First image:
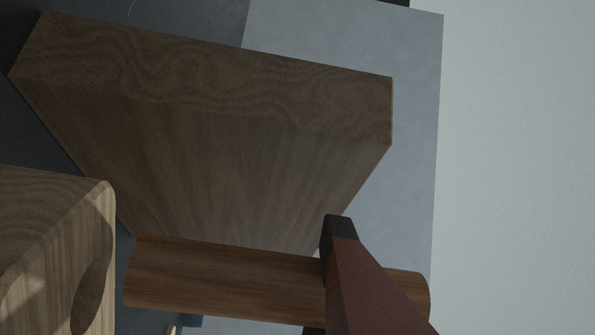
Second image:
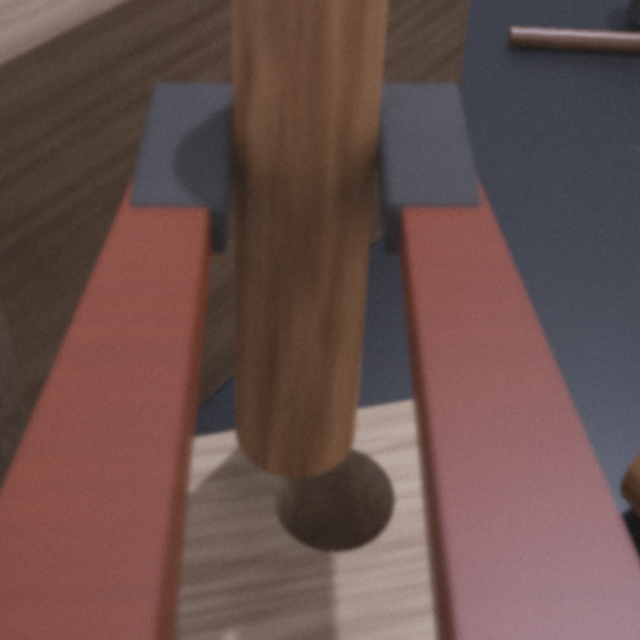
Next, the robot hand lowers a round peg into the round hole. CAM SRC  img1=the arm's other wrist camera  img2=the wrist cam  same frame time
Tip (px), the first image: (134, 268)
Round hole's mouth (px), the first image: (89, 296)
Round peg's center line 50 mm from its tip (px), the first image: (346, 295)
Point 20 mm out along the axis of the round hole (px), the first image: (183, 309)
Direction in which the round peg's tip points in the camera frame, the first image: [-0.97, -0.17, -0.16]
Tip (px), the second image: (295, 429)
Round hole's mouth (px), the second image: (334, 496)
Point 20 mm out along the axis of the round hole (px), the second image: (338, 395)
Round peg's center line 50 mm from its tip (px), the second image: (306, 105)
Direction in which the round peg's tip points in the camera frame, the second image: [-0.03, 0.87, 0.49]
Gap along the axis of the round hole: 0.0071 m
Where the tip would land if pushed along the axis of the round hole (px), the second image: (295, 463)
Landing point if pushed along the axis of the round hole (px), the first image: (102, 263)

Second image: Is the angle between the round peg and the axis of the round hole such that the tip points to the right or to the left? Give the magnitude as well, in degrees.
Left, 1°

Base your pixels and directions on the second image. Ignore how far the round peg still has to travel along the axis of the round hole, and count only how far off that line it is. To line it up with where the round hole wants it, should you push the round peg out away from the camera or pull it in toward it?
Pull in

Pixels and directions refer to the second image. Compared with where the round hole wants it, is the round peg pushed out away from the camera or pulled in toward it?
Pushed out

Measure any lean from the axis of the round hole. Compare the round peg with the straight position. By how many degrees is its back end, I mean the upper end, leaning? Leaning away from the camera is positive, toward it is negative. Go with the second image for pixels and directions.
+4°

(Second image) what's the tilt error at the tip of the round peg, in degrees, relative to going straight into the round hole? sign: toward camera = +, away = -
+4°

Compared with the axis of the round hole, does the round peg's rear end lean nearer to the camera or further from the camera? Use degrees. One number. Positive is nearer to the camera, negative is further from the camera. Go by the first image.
-4

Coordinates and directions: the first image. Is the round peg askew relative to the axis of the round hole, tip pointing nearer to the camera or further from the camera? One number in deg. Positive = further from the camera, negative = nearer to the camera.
-4
